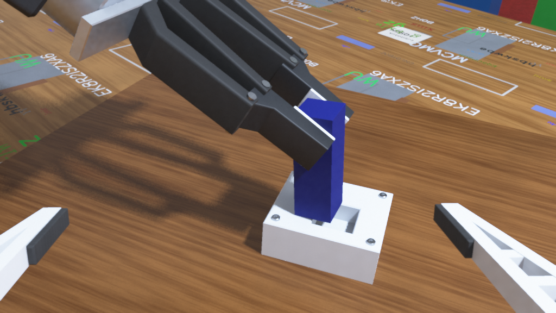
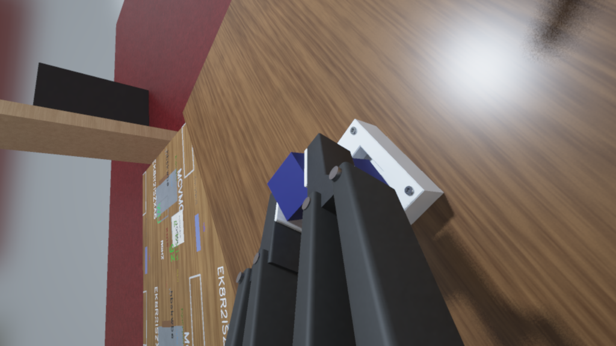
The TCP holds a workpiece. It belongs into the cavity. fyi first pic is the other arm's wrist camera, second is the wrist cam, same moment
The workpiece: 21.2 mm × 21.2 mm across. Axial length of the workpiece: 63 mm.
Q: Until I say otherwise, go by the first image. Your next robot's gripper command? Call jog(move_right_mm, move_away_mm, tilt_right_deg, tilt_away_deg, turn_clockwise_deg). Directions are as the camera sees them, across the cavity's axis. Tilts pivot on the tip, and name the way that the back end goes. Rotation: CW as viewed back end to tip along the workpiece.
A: jog(10.1, -2.1, 6, -1, -6)

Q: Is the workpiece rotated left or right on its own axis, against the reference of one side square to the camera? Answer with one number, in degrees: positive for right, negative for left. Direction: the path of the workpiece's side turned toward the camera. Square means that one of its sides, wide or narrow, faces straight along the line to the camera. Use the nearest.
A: -20
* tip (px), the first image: (318,208)
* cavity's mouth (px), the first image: (336,215)
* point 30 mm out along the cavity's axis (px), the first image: (342,171)
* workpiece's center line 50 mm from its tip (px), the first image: (319,130)
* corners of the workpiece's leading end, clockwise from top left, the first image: (308,194), (342,202), (330,223), (294,215)
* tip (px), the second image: (367,185)
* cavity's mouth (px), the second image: (359,172)
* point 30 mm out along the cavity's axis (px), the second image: (325,167)
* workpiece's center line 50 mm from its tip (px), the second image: (309,186)
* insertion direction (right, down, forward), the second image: [0.73, 0.09, 0.68]
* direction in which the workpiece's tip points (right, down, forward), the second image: [0.68, 0.02, 0.73]
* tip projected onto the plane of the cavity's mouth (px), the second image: (368,185)
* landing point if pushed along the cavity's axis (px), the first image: (318,210)

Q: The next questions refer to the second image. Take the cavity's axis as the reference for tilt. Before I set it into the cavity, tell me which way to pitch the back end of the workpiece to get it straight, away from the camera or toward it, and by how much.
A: Away from the camera by 4°

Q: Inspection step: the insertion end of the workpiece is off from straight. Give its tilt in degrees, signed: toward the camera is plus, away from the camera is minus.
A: -4°

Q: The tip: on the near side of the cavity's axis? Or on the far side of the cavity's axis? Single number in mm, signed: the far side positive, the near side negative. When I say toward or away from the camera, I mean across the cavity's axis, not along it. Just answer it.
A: -7.9

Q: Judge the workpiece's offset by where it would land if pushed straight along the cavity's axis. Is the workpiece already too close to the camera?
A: Yes
